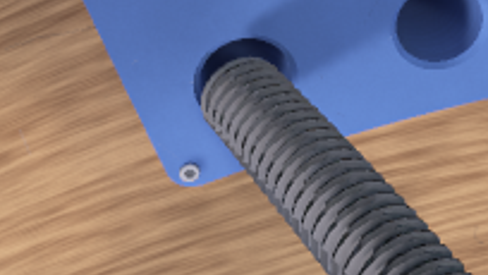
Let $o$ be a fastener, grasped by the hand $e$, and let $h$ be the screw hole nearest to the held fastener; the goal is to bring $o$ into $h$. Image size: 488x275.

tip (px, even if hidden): (238, 92)
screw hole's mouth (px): (245, 81)
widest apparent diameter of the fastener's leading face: 79 px
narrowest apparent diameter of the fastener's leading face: 58 px
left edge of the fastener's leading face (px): (203, 108)
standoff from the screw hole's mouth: 5.5 mm
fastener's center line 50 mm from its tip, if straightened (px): (265, 217)
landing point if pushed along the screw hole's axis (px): (236, 82)
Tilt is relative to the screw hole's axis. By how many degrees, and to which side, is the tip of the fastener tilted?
18° to the left
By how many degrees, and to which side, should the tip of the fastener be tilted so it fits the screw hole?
18° to the right
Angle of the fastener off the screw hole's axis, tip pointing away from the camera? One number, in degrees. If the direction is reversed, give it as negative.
-9
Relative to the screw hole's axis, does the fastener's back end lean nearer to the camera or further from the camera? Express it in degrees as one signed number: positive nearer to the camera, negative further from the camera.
-9
